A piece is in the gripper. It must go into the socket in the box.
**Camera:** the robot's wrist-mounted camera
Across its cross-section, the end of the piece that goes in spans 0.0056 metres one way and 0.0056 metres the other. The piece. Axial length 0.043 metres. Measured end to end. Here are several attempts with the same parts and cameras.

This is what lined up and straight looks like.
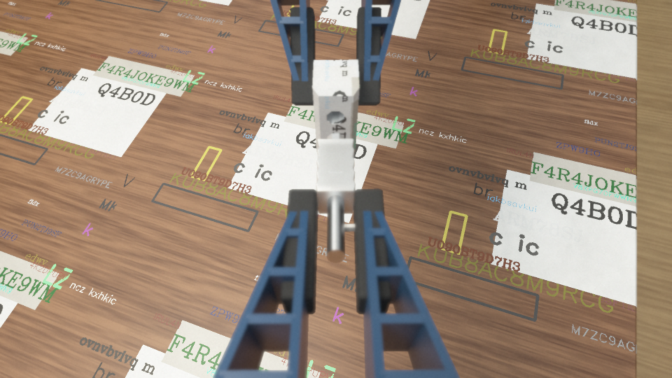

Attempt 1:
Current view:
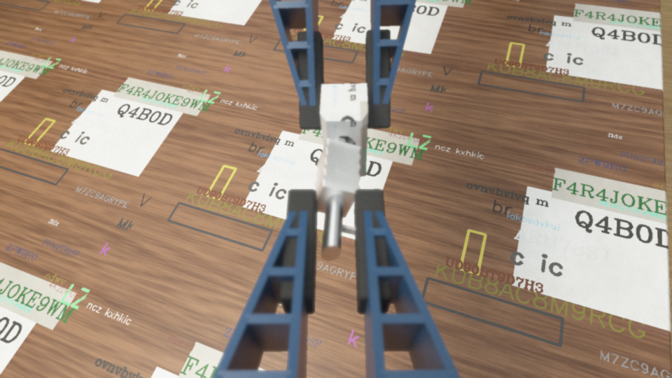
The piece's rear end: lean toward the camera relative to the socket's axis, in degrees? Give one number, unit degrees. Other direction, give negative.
+3
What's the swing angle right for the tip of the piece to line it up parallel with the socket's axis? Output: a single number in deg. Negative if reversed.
-2
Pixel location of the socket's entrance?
(344, 142)
